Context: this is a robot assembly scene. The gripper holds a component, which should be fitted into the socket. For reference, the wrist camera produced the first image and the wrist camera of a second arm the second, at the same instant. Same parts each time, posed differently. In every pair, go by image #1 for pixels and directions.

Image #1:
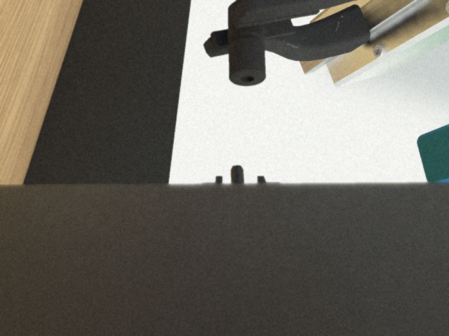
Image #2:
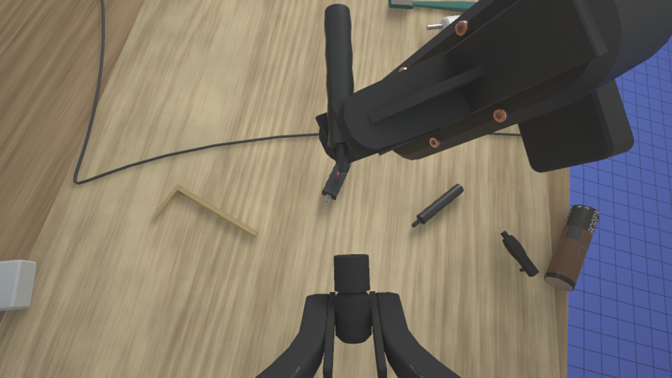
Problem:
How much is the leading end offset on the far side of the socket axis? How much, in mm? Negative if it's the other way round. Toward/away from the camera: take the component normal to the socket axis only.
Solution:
0
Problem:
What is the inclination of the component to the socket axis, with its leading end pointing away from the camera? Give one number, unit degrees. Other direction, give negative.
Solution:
-2
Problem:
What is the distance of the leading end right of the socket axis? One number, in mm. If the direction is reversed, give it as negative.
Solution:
-4
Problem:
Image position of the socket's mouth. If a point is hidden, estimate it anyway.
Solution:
(247, 79)

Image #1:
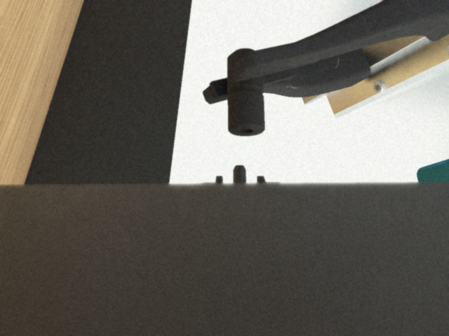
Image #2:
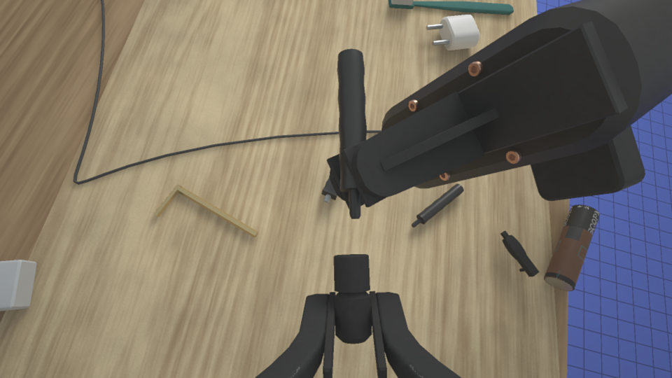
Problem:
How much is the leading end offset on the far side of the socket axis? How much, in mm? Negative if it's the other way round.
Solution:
-3
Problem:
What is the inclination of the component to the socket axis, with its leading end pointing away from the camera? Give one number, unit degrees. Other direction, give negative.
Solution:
0
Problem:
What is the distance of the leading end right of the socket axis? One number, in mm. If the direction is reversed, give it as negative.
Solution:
-2
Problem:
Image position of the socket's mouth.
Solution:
(246, 131)

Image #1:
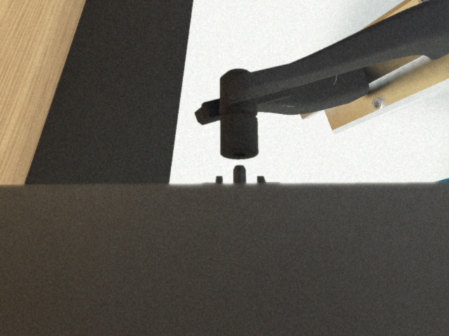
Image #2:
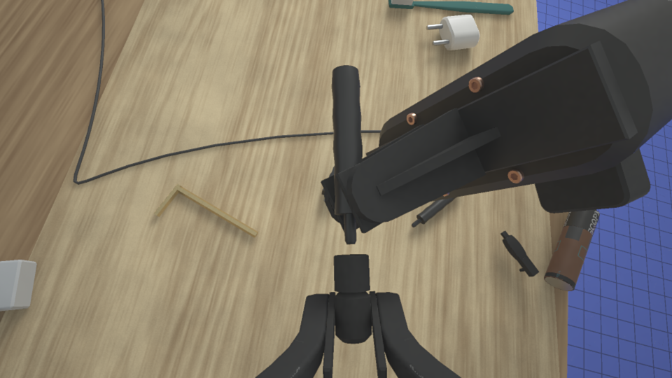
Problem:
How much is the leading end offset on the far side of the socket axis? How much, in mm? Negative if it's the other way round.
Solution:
0
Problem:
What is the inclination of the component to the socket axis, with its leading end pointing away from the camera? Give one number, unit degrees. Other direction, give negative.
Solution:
0
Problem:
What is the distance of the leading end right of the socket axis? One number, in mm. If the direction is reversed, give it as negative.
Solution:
0
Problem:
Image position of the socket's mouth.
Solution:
(239, 155)

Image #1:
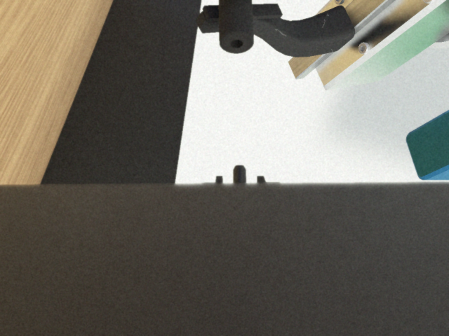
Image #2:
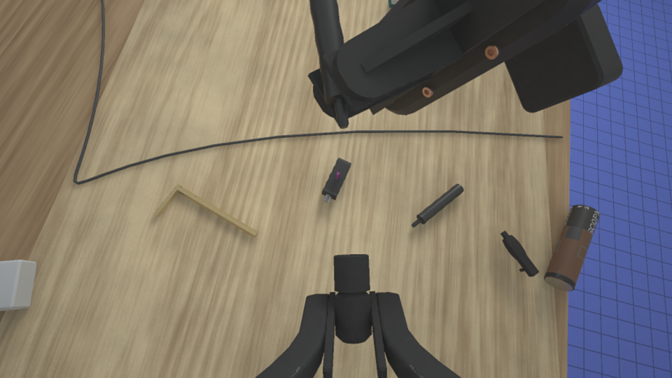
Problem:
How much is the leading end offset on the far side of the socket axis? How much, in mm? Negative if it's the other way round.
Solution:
1
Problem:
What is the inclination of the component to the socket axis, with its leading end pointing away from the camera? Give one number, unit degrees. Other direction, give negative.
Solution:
-8
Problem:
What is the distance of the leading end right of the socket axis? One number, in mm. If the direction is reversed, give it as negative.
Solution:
0
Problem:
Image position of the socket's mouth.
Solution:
(236, 43)

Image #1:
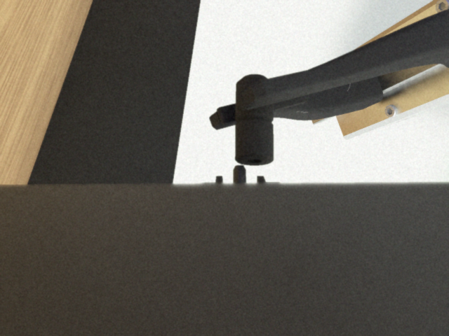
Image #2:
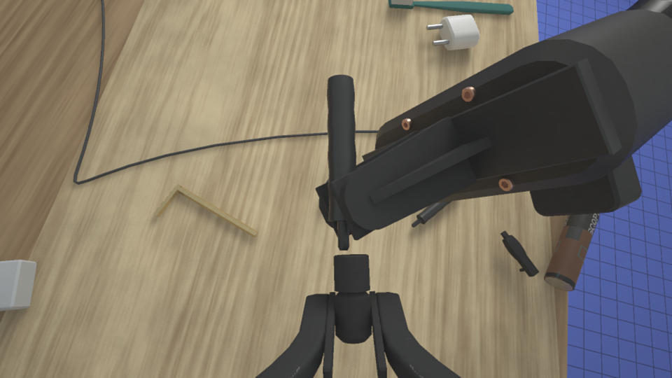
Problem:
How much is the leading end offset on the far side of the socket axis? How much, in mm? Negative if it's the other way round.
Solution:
0
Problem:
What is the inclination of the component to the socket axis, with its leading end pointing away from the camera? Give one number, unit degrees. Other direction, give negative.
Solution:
0
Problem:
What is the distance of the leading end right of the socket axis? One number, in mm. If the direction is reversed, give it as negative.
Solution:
-4
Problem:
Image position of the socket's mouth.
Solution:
(254, 161)

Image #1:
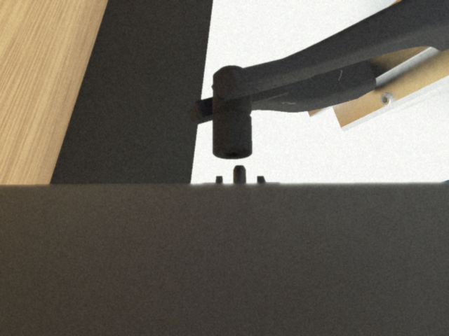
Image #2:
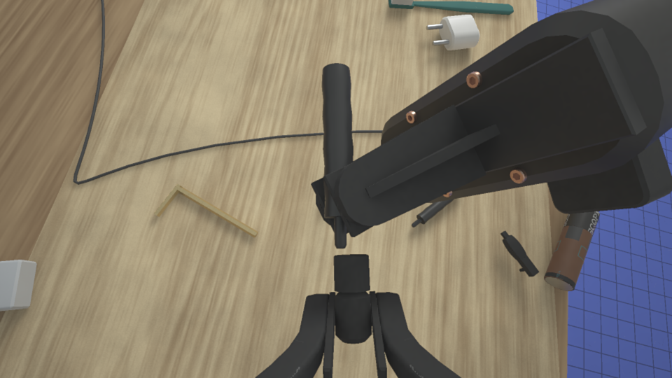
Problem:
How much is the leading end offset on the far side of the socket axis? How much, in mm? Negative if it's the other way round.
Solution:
4
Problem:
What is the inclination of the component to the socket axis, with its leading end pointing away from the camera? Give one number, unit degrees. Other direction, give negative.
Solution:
0
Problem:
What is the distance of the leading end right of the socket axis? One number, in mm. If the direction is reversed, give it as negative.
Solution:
2
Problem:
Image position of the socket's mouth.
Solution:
(232, 154)
